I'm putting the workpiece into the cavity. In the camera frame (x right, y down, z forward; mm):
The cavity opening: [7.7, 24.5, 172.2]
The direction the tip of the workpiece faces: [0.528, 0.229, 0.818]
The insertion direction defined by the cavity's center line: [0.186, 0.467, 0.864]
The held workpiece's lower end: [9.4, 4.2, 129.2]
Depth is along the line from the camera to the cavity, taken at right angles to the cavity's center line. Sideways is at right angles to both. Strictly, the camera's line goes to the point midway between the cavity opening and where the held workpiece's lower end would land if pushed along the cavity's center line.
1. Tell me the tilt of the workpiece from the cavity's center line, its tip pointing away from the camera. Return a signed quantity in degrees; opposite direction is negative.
5

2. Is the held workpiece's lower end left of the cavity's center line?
no

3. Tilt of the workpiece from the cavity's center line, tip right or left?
right

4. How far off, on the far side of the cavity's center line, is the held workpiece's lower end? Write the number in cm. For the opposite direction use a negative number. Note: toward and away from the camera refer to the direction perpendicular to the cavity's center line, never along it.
-0.55
